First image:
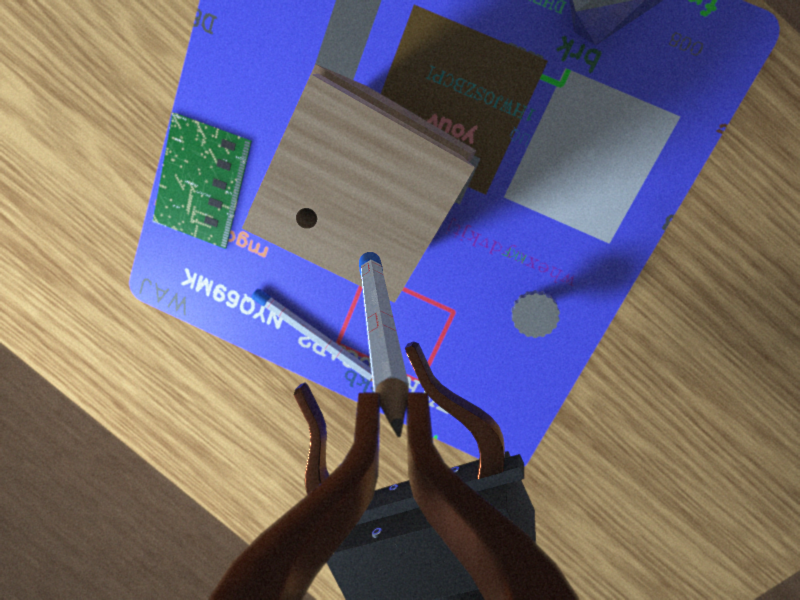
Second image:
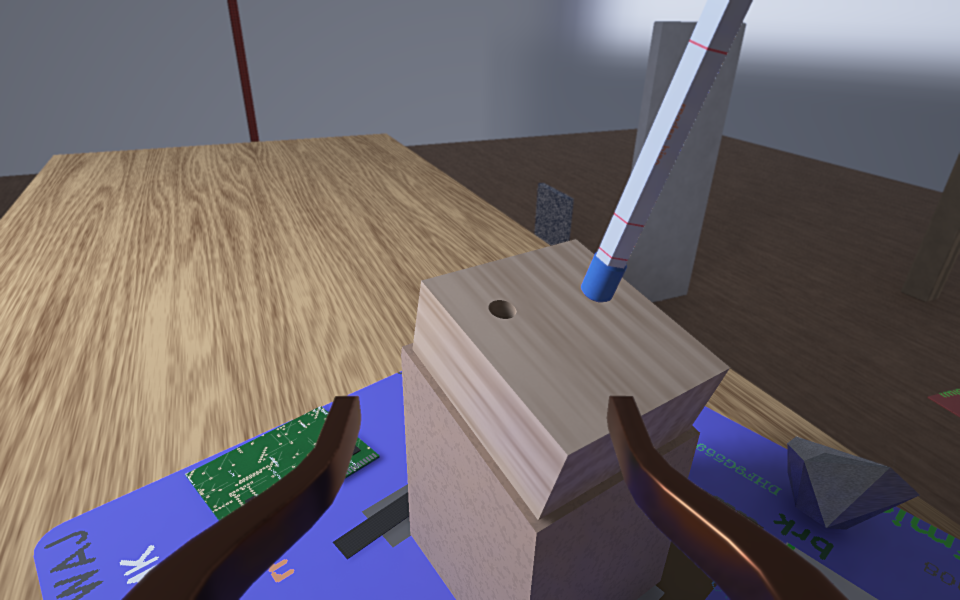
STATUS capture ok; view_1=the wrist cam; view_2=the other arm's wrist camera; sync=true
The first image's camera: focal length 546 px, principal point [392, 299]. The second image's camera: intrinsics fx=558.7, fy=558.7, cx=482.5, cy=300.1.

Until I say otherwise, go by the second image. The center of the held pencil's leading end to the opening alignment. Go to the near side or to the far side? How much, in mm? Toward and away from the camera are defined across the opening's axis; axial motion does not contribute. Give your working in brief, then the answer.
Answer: The second image: leading end at [595, 294], opening at [502, 309]
The first image: leading end at [369, 261], opening at [306, 218]
Let g be the gap along the axis, d the offset away from the second image's camera, and s the offset to the right in the second image
s ≈ 25.4 mm
In the second image it looks 10.5 mm out along the axis: 0.77 g + 0.64 d - 0.06 s = 10.5
In the first image it looks 6.4 mm out along the axis: 0.28 g - 0.78 d - 0.56 s = 6.4
Solving: g = 29.0 mm, d = -16.0 mm
=> 16.0 mm to the far side
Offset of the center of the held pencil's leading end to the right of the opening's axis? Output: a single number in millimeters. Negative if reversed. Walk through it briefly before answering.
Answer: Leading end at [595, 294], opening at [502, 309]
Gap along the axis ≈ 28.9 mm
Pushed straight in, it lands at [567, 365]
Its miss has a component of 79.1 px right
Scale that way ≈ 3.11 px/mm
Offset = 79.1 / 3.11 = 25.4 mm
=> 25.4
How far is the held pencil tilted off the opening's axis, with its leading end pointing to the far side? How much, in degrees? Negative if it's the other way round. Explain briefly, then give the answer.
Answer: Leading end at [595, 294]
50 mm back along its center line: [674, 121]
If it were straight, that would be at [662, 120]
The difference has a component of 3.0 px to the far side
At about 1.52 px/mm, that's 3.0 / 1.52 = 2.0 mm
Its rear end leans asin(2.0 / 50) = 2° that way, so its leading end points to the near side
=> -2
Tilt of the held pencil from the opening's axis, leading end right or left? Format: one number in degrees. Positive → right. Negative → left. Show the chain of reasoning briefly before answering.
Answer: Leading end at [595, 294]
50 mm back along its center line: [674, 121]
If it were straight, that would be at [662, 120]
The difference has a component of 12.3 px right
At about 4.6 px/mm, that's 12.3 / 4.6 = 2.7 mm
Its rear end leans asin(2.7 / 50) = 3° that way, so its leading end points left
=> -3
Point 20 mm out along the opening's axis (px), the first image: [301, 230]
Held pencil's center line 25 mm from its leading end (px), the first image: [373, 281]
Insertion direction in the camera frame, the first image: [-0.04, -0.39, 0.92]
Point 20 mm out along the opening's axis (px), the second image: [514, 261]
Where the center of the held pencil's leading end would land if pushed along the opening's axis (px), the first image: [369, 241]
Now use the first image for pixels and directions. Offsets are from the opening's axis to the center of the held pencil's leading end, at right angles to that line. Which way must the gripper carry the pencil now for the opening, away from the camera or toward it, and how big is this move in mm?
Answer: Toward the camera, 4.9 mm.
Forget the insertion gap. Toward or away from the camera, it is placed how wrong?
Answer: Too far away from the camera
